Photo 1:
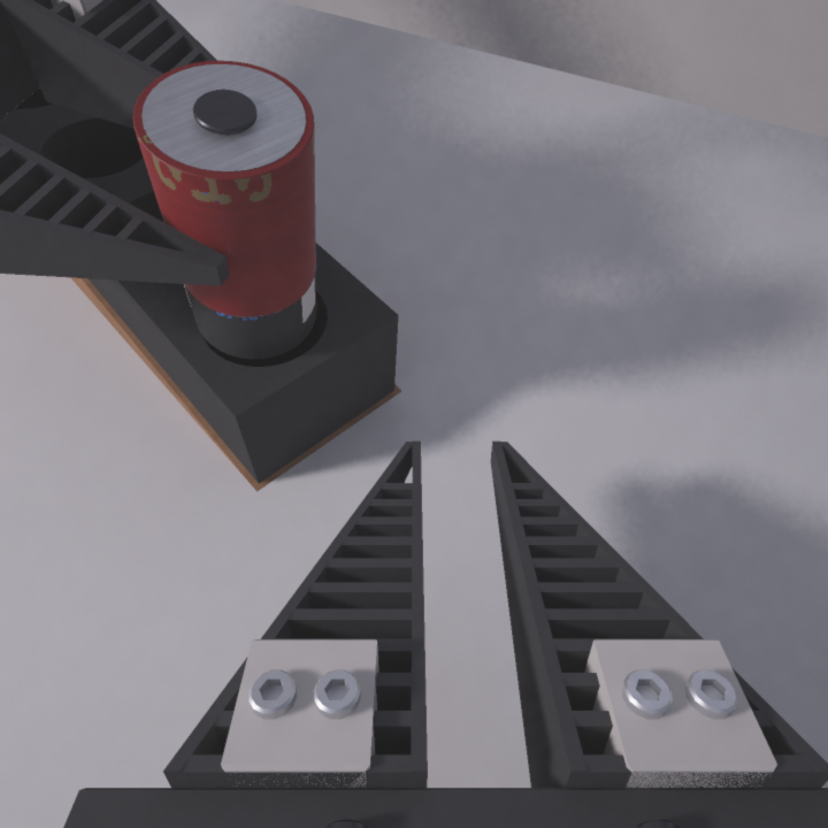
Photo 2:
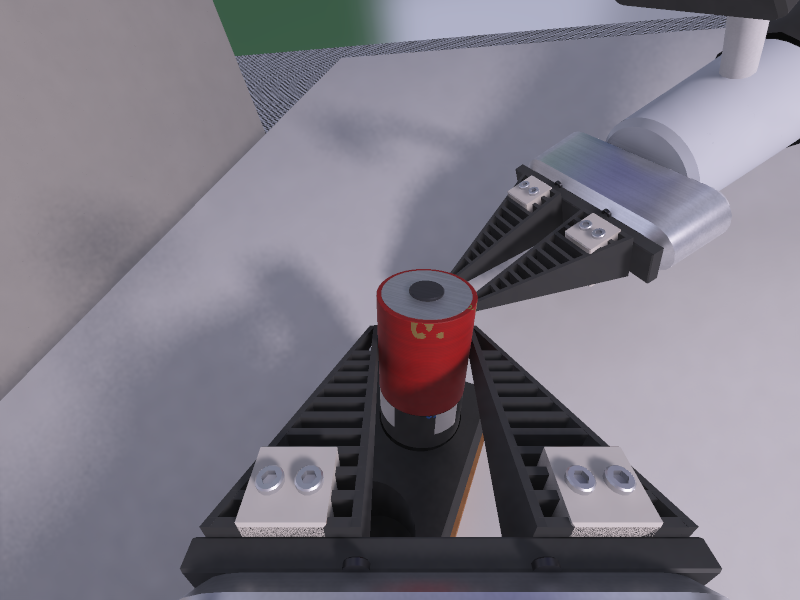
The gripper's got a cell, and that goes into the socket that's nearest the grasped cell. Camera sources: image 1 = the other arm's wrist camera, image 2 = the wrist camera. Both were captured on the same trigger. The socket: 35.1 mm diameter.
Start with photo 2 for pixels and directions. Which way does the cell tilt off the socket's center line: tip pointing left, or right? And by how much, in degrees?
4.2 degrees left
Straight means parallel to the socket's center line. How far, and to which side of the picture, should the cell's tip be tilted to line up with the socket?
4.2° to the right
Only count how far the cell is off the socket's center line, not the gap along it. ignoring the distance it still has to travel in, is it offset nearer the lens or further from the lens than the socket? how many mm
nearer the lens, 2 mm
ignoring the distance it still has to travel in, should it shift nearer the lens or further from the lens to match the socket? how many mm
further from the lens, 2 mm
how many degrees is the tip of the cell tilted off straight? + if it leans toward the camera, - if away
+6.7°
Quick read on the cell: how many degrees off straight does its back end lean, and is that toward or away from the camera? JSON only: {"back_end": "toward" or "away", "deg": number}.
{"back_end": "away", "deg": 6.7}
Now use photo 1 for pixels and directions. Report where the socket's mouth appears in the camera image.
(264, 317)
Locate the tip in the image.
(256, 309)
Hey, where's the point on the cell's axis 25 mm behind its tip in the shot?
(246, 247)
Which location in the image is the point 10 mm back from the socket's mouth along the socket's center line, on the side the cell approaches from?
(259, 291)
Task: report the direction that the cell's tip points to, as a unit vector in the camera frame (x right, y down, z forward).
[-0.14, 0.45, 0.88]
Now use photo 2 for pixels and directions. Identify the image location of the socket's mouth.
(419, 412)
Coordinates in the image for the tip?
(419, 414)
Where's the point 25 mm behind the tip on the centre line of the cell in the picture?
(422, 371)
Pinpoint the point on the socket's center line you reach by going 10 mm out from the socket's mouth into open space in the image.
(419, 399)
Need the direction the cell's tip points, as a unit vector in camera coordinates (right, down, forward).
[0.00, 0.82, 0.57]
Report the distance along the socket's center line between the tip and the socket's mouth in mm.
2 mm
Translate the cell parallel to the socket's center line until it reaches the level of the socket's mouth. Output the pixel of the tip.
(420, 417)
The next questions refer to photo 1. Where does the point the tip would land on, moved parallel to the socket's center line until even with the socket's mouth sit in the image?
(257, 314)
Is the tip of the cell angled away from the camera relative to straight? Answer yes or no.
yes
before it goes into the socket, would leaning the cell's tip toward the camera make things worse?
no
